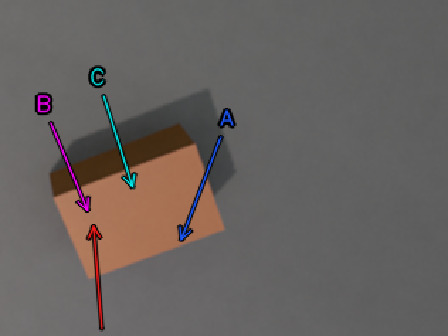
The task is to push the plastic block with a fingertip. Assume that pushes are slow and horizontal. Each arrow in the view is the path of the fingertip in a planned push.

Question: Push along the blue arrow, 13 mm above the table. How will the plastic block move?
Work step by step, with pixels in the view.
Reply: The push goes from (220, 136) to (181, 239).
In the view, it goes mostly down.
The center of mass is at (134, 200).
The push's line passes right of the center of mass.
Pushing down, right of the center of mass, turns it clockwise.
Answer: It slides, and turns clockwise by about 30° (seen from above).
